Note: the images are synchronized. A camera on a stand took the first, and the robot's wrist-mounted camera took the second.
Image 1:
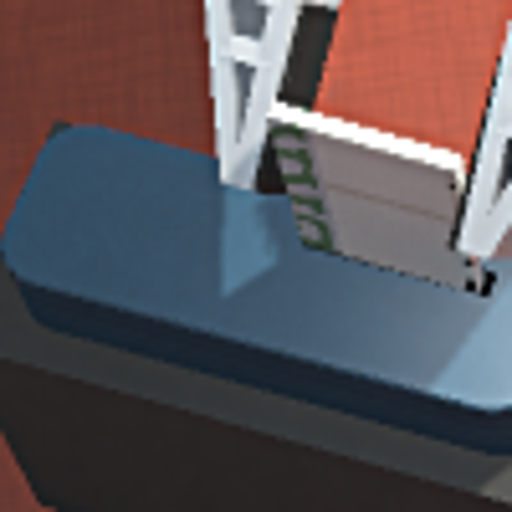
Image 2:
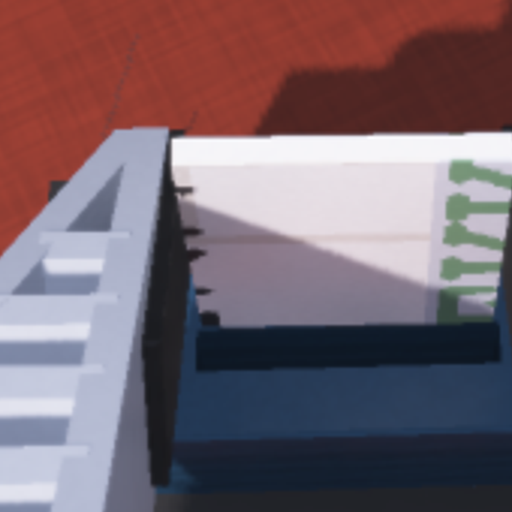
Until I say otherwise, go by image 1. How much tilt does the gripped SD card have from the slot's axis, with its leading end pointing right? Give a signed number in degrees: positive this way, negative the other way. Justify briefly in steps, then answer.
Leading end at (392, 262)
30 mm back along its center line: (365, 143)
If it were straight, that would be at (363, 148)
The difference has a component of 3.5 px right
At about 8.44 px/mm, that's 3.5 / 8.44 = 0.4 mm
Its top leans asin(0.4 / 30) = 1° that way, so its leading end points left
Answer: -1

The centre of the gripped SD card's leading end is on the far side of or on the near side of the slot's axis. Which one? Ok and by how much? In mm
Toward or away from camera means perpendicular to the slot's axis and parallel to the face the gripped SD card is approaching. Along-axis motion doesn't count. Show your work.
Image 1: leading end at (392, 262), slot at (399, 259)
Image 2: leading end at (346, 313), slot at (348, 346)
Let g be the gap along the axis, d the offset away from image 1's camera, and s the offset to the right in image 1
s ≈ -0.9 mm
In image 1 it looks -0.1 mm out along the axis: 0.47 g + 0.89 d = -0.1
In image 2 it looks 2.6 mm out along the axis: 0.35 g - 0.78 d - 0.52 s = 2.6
Solving: g = 2.7 mm, d = -1.5 mm
Answer: Near side, 1.5 mm

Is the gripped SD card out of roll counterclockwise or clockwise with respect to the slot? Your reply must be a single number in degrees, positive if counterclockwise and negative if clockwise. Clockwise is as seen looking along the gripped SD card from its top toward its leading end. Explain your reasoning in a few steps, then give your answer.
Across its leading end, its midline runs from (304, 236) to (481, 288)
Matched to the slot, that would run from (304, 237) to (481, 286)
So it's rolled about 1° clockwise
Answer: -1

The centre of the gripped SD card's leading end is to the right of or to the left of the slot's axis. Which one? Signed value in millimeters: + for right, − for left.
-0.9

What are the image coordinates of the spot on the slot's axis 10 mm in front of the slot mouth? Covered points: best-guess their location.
(390, 223)

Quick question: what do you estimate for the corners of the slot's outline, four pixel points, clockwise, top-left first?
(311, 222), (498, 273), (488, 297), (301, 245)

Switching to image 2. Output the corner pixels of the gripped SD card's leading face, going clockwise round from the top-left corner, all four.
(202, 302), (490, 298), (492, 323), (202, 327)

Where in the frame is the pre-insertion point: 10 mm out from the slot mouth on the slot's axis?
(347, 300)

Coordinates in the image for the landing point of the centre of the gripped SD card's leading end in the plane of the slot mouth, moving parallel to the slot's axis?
(347, 325)

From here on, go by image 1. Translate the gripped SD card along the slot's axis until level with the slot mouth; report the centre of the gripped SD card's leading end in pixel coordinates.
(395, 271)

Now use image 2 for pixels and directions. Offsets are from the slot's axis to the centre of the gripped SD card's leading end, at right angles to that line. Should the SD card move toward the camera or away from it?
toward
